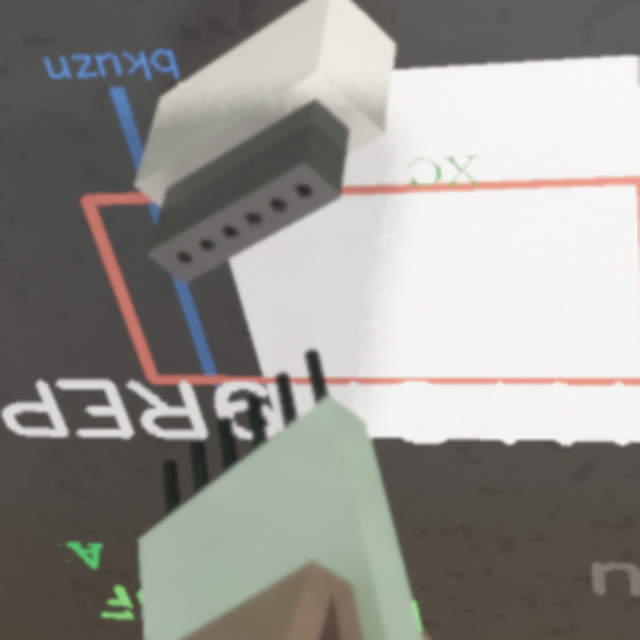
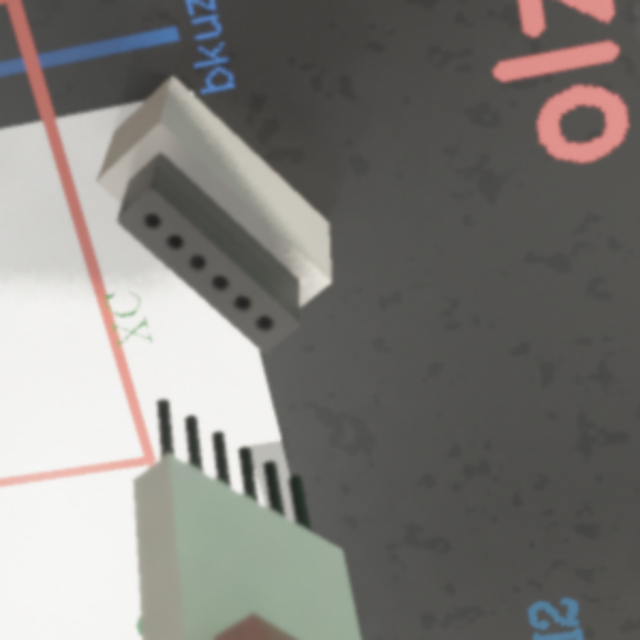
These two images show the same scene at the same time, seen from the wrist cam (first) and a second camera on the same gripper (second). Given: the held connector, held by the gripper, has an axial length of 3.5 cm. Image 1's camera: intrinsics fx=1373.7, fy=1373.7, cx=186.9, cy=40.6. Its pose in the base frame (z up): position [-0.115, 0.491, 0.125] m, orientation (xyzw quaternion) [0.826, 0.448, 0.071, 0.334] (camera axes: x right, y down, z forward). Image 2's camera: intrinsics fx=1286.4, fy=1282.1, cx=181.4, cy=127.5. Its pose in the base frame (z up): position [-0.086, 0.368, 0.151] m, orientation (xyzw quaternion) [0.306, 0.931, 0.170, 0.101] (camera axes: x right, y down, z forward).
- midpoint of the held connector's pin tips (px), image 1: (239, 410)
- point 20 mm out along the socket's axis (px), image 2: (195, 373)
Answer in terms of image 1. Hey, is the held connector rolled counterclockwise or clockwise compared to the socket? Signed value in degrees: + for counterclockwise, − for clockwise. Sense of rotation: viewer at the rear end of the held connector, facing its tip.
0
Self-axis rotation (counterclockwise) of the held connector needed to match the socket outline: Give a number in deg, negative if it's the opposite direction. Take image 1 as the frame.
0
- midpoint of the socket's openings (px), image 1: (241, 226)
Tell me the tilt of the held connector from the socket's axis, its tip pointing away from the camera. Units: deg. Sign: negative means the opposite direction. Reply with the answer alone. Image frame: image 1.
11
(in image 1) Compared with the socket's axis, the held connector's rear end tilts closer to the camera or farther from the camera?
closer
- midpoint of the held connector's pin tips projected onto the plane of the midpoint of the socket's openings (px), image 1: (277, 206)
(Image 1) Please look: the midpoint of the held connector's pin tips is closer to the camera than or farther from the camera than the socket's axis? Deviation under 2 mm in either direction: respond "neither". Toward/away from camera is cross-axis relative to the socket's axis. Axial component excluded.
closer
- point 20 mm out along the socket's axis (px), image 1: (208, 379)
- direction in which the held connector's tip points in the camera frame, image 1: [-0.08, -0.49, 0.87]
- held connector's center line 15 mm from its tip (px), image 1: (260, 548)
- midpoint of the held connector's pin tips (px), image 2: (231, 442)
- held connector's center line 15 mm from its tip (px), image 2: (250, 584)
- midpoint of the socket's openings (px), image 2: (209, 273)
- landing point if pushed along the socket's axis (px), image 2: (242, 303)
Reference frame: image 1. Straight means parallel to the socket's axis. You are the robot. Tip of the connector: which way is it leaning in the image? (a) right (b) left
b
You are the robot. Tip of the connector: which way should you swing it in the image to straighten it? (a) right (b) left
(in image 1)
a
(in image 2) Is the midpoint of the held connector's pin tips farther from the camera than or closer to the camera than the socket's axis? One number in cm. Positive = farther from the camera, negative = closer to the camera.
0.33
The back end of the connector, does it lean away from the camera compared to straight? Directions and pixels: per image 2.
Yes
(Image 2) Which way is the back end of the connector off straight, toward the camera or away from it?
Away from the camera, by 14°.
